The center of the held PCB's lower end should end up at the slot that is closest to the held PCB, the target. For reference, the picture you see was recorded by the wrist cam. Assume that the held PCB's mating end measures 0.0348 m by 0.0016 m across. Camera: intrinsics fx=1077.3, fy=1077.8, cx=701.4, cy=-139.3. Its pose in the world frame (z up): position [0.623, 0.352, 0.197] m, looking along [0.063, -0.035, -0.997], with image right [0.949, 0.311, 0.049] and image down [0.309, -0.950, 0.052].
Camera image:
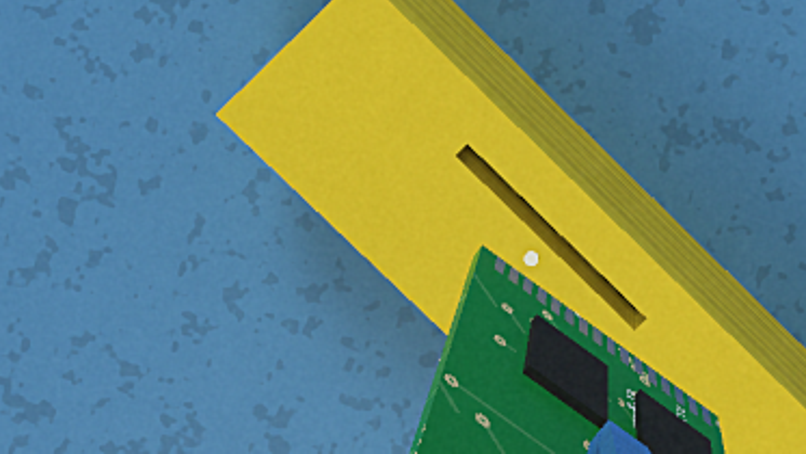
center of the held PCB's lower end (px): (597, 336)
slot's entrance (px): (551, 237)
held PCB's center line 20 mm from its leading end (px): (595, 427)
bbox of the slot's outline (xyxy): [455, 143, 647, 330]
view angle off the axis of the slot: 23 degrees
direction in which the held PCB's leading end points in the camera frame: [-0.09, -0.01, 1.00]
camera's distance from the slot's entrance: 16.1 cm
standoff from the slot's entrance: 25.0 mm
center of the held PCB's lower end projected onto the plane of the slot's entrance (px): (605, 248)

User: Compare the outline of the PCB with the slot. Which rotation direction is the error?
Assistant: Counterclockwise

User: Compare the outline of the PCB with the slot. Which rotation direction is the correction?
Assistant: Clockwise

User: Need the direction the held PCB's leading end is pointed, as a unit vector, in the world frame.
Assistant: [-0.02, -0.05, -1.00]

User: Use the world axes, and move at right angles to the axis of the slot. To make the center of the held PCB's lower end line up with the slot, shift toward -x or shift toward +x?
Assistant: -x

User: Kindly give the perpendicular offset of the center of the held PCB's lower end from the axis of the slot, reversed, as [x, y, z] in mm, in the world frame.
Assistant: [-7.7, -0.7, 0.0]

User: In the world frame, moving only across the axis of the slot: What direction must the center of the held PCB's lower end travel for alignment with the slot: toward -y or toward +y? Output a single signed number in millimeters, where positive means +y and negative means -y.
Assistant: -0.7

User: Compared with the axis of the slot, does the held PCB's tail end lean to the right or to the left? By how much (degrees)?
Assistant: right, 2 degrees

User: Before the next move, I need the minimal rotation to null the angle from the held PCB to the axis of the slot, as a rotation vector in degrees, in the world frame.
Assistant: [3, -1, 0]

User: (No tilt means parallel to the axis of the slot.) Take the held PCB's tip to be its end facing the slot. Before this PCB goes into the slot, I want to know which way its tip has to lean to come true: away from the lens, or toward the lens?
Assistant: Toward the lens

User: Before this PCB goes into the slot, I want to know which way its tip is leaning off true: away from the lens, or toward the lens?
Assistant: Away from the lens

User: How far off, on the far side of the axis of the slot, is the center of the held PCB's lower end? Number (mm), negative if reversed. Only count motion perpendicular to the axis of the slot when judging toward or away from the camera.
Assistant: +0.5
